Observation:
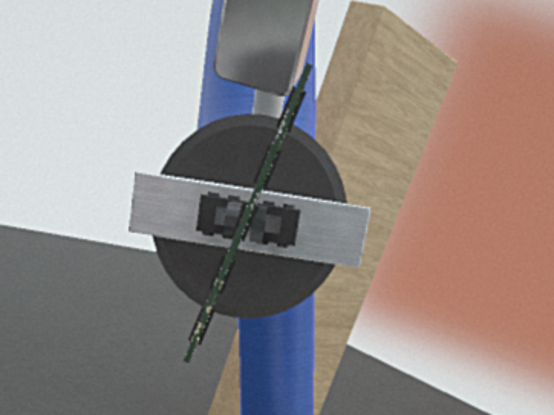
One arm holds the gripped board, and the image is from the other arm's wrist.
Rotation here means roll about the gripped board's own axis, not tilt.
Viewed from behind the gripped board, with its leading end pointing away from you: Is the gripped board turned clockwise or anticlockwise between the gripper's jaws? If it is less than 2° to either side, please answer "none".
anticlockwise

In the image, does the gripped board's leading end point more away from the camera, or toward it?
toward
